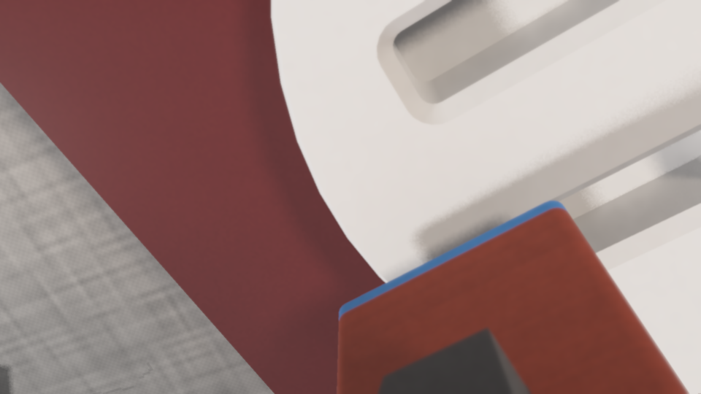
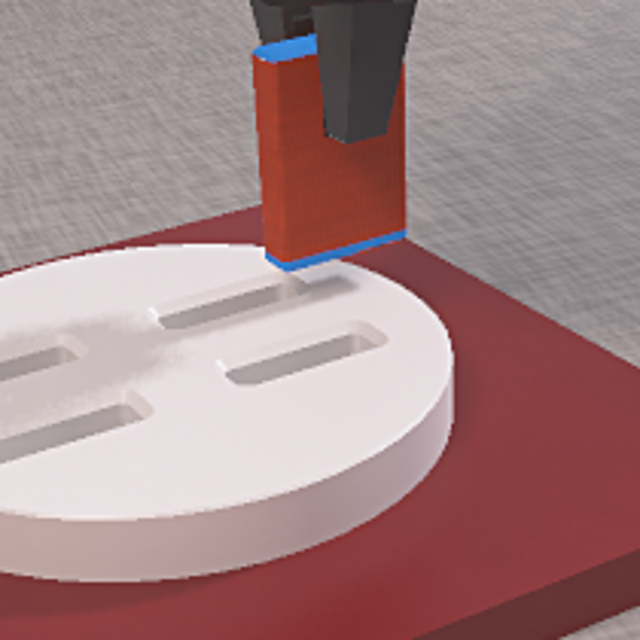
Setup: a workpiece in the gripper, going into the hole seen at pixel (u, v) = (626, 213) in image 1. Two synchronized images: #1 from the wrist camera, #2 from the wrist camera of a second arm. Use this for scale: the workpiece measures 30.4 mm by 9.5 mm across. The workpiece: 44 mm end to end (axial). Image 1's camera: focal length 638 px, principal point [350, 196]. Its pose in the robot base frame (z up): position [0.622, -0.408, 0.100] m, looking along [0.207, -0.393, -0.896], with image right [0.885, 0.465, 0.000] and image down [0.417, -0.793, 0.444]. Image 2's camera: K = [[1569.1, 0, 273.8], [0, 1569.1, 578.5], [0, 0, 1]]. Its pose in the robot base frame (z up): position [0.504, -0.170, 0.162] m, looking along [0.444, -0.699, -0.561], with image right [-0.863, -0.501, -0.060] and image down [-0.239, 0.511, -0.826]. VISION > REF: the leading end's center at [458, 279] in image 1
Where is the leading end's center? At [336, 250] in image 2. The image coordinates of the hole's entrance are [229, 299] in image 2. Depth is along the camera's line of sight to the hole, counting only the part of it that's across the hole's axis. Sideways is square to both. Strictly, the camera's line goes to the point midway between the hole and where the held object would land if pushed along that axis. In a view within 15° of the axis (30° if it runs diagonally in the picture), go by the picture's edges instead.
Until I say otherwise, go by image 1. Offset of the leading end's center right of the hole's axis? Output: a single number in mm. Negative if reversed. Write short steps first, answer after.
Leading end at [458, 279], hole at [626, 213]
Gap along the axis ≈ 8.0 mm
Pushed straight in, it lands at [449, 246]
Its miss has a component of 171.5 px left
Scale that way ≈ 7.71 px/mm
Offset = 171.5 / 7.71 = 22.2 mm
Answer: -22.2
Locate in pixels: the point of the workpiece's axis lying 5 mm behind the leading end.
[464, 303]
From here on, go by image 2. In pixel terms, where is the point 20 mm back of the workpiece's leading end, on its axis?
[332, 157]
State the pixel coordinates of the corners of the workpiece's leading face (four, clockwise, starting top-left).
[267, 260], [384, 228], [404, 239], [286, 273]
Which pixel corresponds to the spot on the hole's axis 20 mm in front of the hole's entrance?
[221, 208]
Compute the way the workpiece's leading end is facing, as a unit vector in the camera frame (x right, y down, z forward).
[0.06, 0.82, 0.57]
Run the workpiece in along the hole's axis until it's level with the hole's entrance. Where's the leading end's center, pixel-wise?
[338, 285]
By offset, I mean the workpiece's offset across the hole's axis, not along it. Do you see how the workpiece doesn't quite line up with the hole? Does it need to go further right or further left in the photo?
It needs to go further left.
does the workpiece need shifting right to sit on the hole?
no
